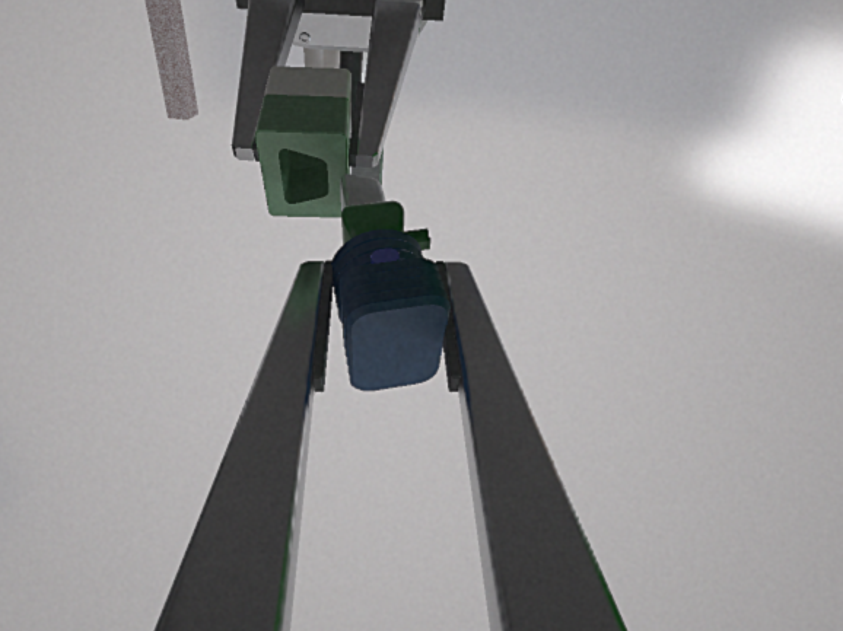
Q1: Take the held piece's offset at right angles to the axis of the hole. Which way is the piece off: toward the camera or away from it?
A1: Away from the camera, 2.7 mm.
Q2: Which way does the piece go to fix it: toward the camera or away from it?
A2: Toward the camera, 2.7 mm.
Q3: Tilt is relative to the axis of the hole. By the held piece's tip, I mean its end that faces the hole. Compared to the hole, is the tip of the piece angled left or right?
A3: Left.
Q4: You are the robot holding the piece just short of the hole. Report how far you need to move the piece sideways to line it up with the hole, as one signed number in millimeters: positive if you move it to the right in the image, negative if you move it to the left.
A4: -16.1 mm
